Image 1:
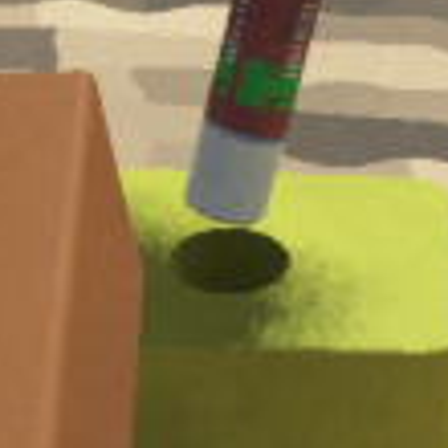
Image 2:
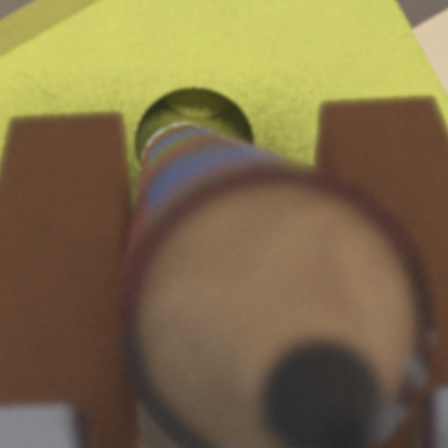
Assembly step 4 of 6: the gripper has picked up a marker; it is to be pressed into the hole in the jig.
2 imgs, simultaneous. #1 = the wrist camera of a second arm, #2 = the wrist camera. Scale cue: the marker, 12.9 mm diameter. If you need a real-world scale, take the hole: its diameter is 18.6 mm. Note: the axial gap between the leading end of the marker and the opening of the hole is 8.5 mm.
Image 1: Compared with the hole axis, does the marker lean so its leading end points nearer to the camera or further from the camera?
Nearer

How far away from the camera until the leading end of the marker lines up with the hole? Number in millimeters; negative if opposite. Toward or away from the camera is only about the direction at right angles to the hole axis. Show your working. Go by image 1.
Image 1: leading end at (223, 211), hole at (230, 259)
Image 2: leading end at (184, 166), hole at (194, 144)
Let g be the gap along the axis, d the offset away from image 1's camera, and s the offset to the right in image 1
s ≈ -1.2 mm
In image 1 it looks 7.2 mm out along the axis: 0.83 g + 0.55 d = 7.2
In image 2 it looks 3.4 mm out along the axis: 0.34 g - 0.76 d - 0.56 s = 3.4
Solving: g = 8.5 mm, d = 0.2 mm
So: -0.2

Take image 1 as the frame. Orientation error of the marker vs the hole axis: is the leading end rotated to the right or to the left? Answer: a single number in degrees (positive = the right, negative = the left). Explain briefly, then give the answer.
Leading end at (223, 211)
20 mm back along its center line: (254, 88)
If it were straight, that would be at (225, 96)
The difference has a component of 29.3 px to the right
At about 6.74 px/mm, that's 29.3 / 6.74 = 4.3 mm
Its rear end leans asin(4.3 / 20) = 12° that way, so its leading end points to the left
So: -12
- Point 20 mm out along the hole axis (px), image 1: (232, 147)
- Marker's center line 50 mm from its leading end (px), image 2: (198, 190)
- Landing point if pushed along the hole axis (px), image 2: (186, 146)
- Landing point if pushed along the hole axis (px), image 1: (222, 258)

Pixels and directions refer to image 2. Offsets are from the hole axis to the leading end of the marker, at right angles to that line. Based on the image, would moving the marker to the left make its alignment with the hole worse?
Yes

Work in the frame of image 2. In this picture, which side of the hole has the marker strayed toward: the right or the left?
It has strayed toward the left.
